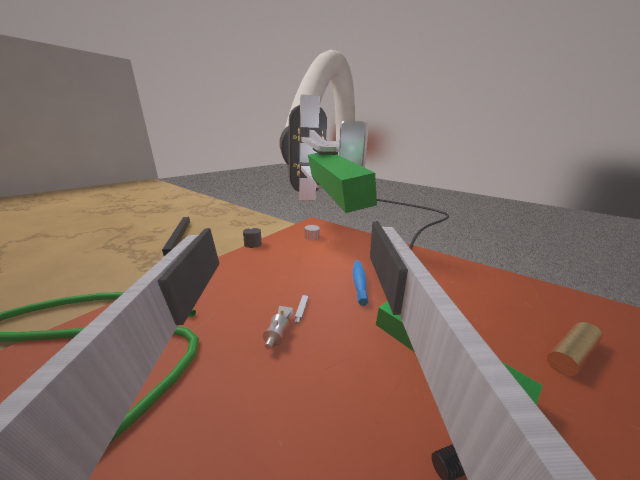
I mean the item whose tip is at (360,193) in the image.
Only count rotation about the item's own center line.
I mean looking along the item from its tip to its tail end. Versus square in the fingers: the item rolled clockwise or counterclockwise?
Counterclockwise
